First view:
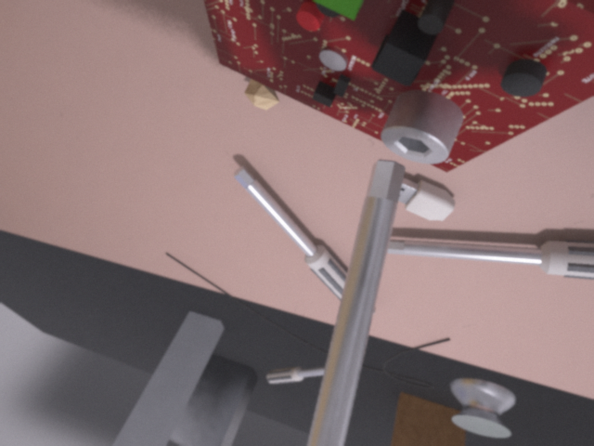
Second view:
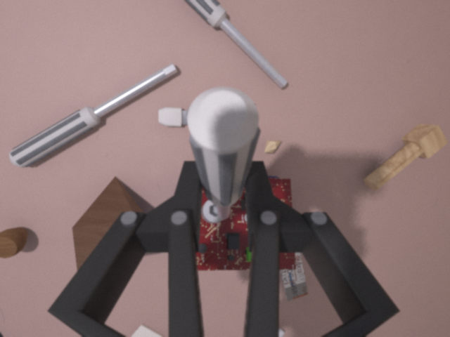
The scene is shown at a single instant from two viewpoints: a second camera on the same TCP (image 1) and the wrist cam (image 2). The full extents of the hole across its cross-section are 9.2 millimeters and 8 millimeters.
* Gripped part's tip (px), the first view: x=389, y=164
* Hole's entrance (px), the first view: x=412, y=147
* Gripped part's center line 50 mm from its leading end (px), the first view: x=345, y=357
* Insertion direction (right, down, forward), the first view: [0.42, -0.90, 0.13]
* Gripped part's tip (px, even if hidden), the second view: x=223, y=214
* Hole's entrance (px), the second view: x=215, y=210
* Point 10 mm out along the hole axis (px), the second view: x=217, y=208
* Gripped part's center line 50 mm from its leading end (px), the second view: x=223, y=201
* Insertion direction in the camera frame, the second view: [-0.19, 0.26, 0.95]
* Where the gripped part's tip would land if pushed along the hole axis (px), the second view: x=221, y=215
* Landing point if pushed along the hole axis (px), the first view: x=402, y=134
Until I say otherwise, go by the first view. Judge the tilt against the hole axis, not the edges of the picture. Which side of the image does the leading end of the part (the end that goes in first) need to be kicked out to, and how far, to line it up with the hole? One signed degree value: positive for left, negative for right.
-10°
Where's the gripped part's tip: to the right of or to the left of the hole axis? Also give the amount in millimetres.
Left, 3.8 mm
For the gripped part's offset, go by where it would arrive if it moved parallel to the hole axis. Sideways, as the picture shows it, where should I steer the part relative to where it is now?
Further right
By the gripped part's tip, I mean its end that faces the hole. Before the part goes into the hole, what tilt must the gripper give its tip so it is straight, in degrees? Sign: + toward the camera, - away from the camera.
-5°
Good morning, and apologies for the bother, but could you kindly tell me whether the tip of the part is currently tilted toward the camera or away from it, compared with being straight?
Toward
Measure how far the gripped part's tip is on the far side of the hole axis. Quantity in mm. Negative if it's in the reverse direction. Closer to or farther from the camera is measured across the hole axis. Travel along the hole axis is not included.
-4.9
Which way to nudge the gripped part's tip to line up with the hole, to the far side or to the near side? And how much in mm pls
Far side, 4.9 mm
